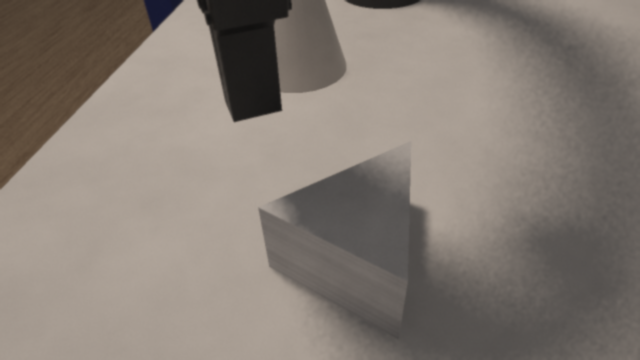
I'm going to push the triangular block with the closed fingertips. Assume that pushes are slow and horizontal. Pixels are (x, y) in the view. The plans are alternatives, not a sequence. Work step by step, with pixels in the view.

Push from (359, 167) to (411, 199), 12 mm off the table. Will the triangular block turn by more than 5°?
Center of mass: (358, 234)
Looking along the push, its line passes 42 mm left of the center of mass.
Pushing on the left turns it clockwise.
Answer: Yes.

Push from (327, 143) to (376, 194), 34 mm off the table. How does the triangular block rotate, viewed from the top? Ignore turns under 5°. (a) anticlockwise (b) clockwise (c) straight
Center of mass: (358, 234)
Looking along the push, its line passes 13 mm left of the center of mass.
Pushing on the left turns it clockwise.
Answer: b

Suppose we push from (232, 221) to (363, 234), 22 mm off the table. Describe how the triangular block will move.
Center of mass: (358, 234)
The line of the push goes through the center of mass.
The fingertip meets that side 49° from head-on, so it slides along it, and the force ends up right of the center of mass.
That turns it counterclockwise.
Answer: It slides, and turns counterclockwise by about 35° (seen from above).
